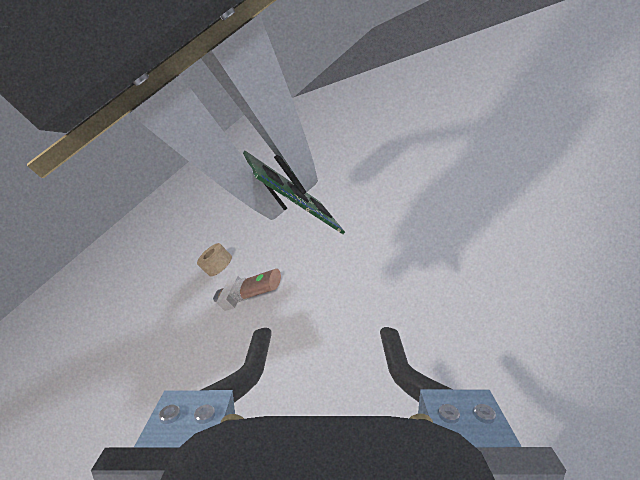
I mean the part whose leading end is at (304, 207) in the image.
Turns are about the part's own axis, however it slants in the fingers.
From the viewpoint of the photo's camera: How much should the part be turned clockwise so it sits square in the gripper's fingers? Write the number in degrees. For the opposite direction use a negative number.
+18

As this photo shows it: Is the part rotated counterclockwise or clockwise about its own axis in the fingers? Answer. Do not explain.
counterclockwise

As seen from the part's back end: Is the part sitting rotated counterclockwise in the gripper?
no

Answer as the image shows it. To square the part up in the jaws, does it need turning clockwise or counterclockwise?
clockwise
